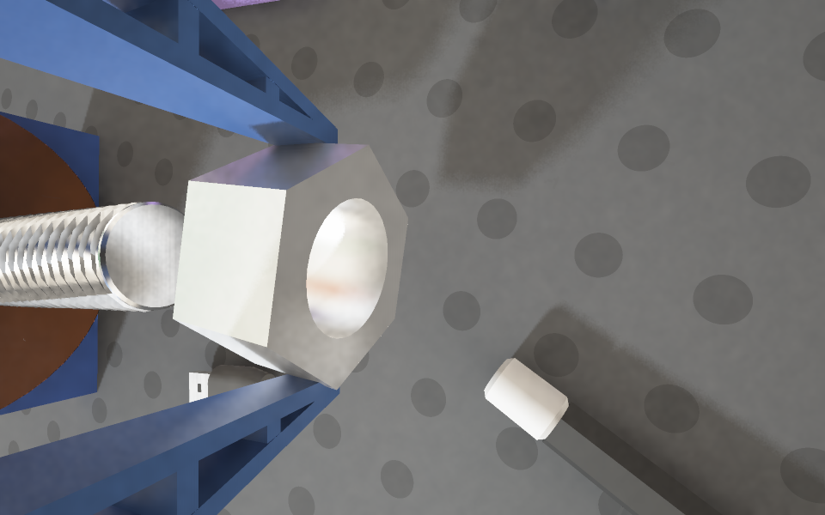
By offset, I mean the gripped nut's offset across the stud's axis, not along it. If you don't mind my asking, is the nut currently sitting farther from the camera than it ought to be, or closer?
farther
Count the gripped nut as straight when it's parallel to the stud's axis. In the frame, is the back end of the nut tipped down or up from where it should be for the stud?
down
